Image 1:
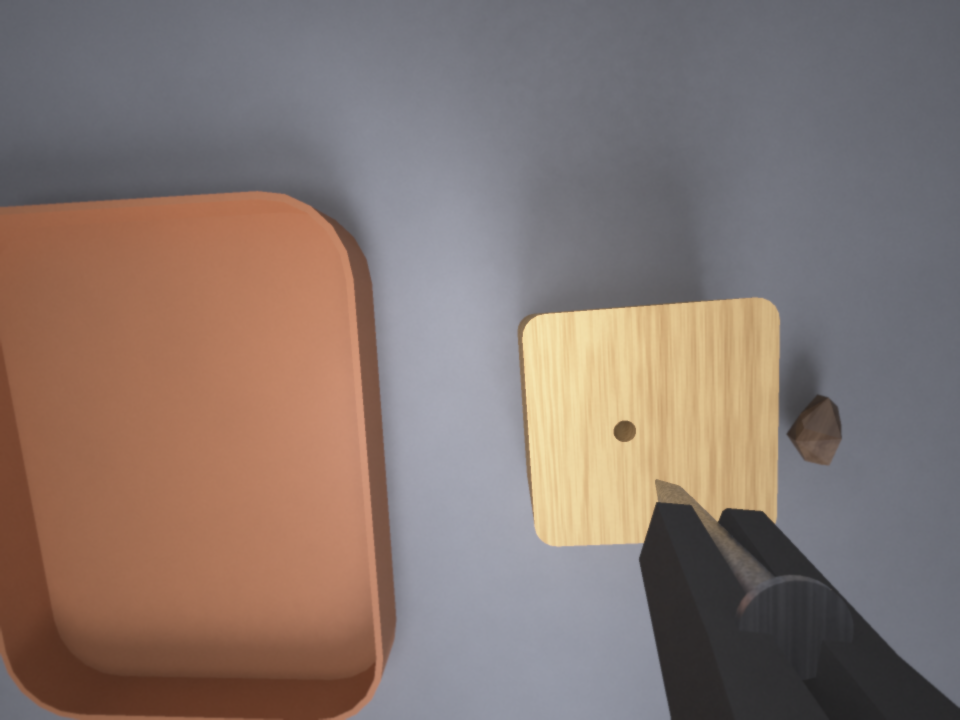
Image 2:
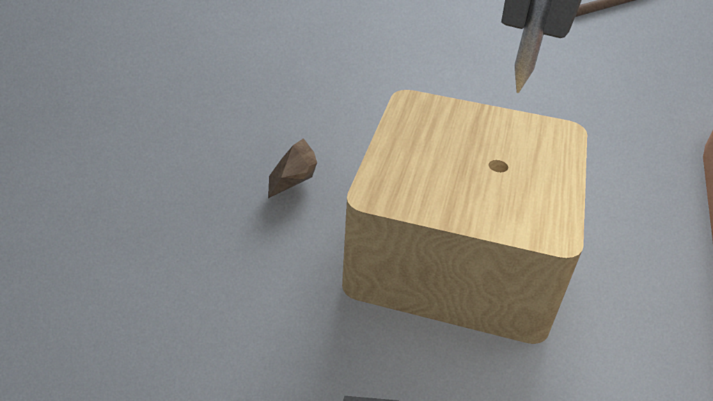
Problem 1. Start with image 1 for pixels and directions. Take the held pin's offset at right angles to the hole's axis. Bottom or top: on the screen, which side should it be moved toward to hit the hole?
top

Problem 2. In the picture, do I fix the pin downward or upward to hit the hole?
Fix it upward in the picture.
